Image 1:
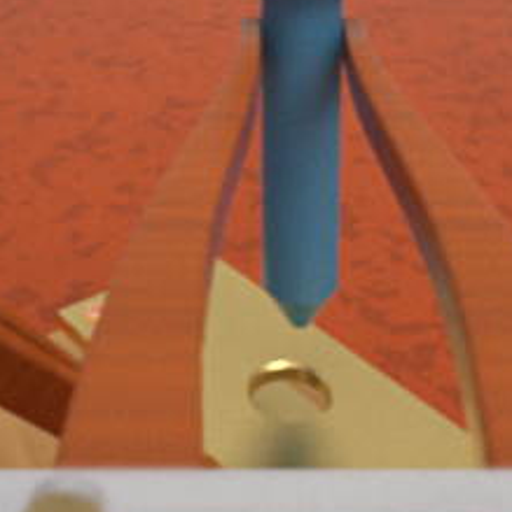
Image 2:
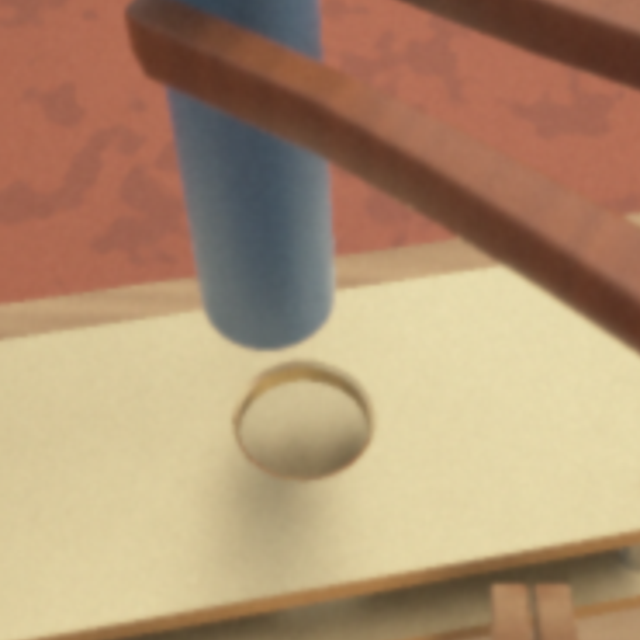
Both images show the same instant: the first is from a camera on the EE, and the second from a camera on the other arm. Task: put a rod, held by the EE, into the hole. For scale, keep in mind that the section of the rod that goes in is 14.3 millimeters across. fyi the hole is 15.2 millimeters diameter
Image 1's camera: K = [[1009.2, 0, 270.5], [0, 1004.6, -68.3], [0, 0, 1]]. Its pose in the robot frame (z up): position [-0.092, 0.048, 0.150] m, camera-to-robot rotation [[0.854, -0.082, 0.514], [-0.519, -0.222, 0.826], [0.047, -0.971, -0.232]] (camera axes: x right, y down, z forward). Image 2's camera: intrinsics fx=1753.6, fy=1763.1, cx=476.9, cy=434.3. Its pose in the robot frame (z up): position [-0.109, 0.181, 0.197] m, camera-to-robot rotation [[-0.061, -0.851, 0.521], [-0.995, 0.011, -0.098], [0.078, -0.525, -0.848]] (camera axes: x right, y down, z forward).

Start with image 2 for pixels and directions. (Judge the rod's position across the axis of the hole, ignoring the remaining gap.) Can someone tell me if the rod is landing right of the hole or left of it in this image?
It's landing left of it.
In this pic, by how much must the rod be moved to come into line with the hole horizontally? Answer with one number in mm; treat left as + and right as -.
-3.2 mm
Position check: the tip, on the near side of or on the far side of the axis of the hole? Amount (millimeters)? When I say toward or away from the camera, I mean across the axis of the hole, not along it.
Far side, 3.6 mm
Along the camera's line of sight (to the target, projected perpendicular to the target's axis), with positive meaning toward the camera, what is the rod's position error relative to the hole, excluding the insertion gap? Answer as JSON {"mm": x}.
{"mm": -3.6}
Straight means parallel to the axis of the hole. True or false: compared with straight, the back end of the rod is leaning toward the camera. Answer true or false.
true
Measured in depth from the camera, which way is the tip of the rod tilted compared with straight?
Away from the camera
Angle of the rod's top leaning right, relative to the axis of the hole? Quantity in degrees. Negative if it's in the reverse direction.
-2
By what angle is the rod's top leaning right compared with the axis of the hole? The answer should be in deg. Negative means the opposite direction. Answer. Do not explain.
-2
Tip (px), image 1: (299, 323)
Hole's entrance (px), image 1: (290, 390)
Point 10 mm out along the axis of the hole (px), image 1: (293, 343)
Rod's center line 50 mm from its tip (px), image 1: (301, 70)
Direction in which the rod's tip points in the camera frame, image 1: [0.00, 0.98, 0.21]
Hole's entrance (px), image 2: (304, 419)
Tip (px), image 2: (273, 338)
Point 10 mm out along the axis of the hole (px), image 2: (303, 370)
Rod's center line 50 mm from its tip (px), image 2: (238, 20)
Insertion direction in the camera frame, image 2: [-0.08, 0.52, 0.85]
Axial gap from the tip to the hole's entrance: 11.1 mm
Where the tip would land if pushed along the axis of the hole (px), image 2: (275, 393)
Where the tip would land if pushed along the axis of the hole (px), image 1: (296, 374)
